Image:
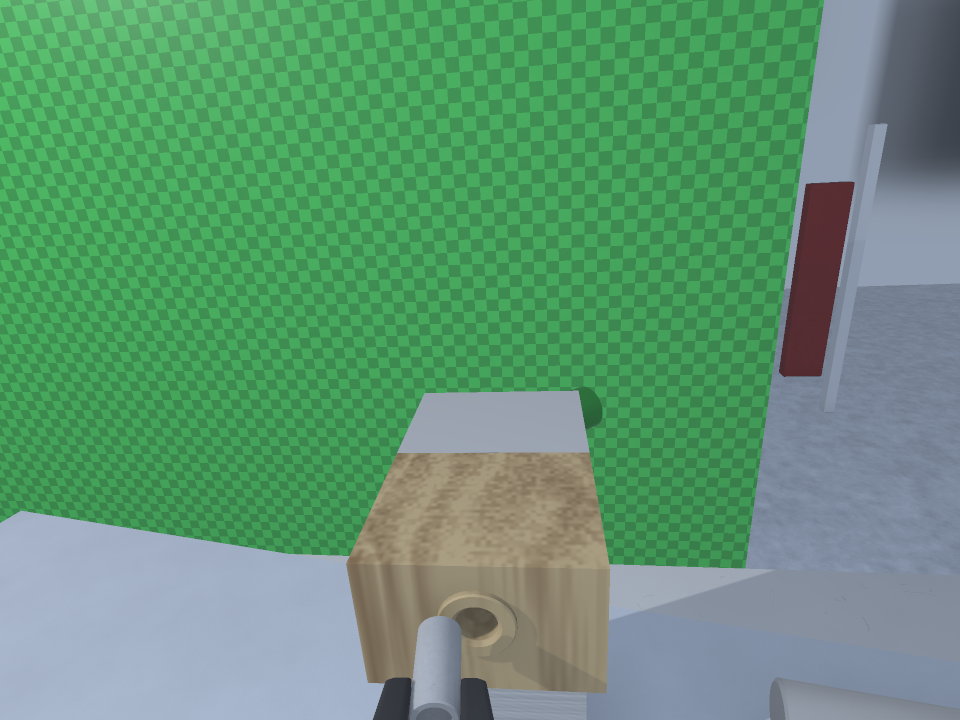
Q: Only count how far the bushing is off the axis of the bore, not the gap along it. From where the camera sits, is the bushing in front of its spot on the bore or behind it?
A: in front
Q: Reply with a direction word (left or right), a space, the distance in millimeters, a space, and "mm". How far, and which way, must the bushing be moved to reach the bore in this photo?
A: right 7.8 mm
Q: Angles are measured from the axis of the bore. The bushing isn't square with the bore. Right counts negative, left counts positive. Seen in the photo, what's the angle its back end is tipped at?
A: -6°
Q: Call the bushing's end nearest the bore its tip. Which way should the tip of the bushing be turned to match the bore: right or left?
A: Right
